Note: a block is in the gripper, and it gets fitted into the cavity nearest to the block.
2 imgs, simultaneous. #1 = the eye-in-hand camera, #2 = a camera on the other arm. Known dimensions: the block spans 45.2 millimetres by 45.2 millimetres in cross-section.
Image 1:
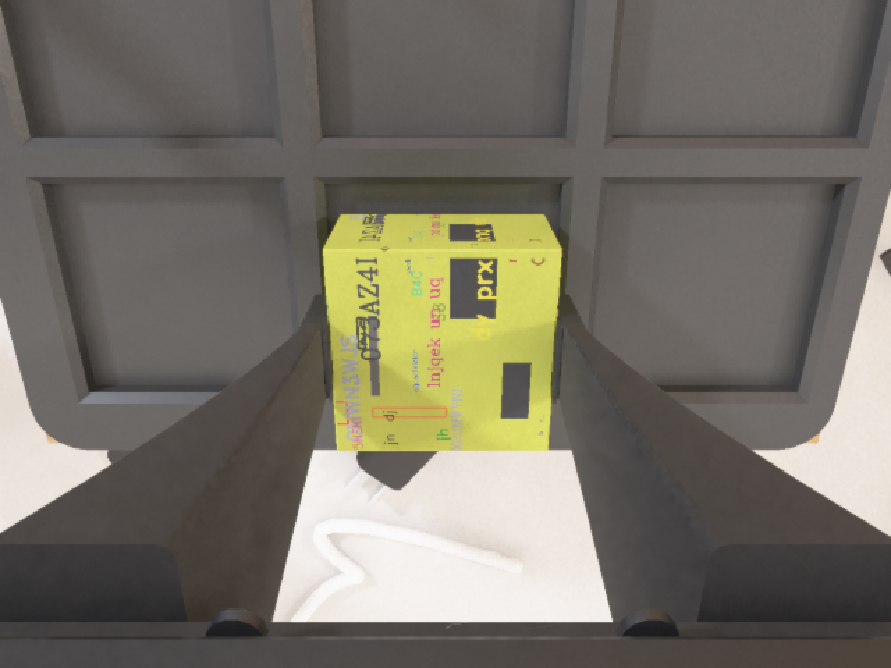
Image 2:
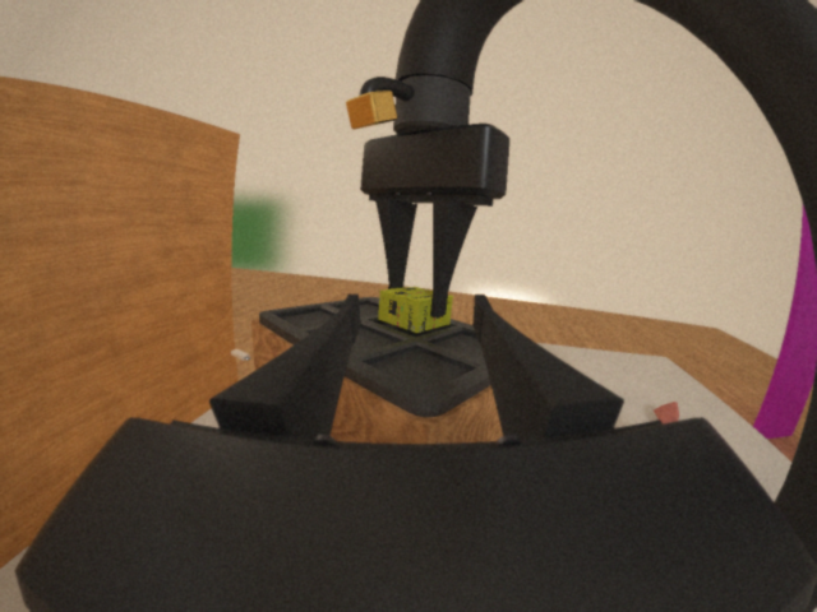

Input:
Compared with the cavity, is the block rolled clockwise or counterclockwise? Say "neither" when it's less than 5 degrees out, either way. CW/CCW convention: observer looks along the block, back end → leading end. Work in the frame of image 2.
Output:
neither

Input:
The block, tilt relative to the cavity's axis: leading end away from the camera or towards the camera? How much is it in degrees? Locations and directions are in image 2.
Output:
0 degrees

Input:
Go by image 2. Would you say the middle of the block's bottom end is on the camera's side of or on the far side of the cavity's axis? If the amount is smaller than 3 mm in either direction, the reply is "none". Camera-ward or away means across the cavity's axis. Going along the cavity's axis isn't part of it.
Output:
none
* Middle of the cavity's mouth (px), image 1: (443, 297)
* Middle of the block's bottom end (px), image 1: (442, 307)
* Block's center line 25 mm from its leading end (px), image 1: (442, 354)
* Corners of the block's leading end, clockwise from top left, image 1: (341, 214), (543, 214), (533, 391), (351, 391)
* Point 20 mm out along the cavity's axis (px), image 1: (443, 332)
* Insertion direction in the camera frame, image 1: [0.00, -0.40, 0.92]
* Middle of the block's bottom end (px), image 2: (414, 322)
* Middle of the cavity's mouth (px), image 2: (412, 322)
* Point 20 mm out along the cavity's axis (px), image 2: (414, 300)
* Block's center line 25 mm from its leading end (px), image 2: (416, 294)
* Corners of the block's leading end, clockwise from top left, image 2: (378, 319), (412, 312), (449, 324), (416, 333)
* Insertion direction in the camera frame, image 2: [-0.09, 0.97, 0.23]
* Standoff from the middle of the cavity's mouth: 0.2 mm
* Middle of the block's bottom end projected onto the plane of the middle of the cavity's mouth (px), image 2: (414, 322)
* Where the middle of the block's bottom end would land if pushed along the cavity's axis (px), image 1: (442, 307)
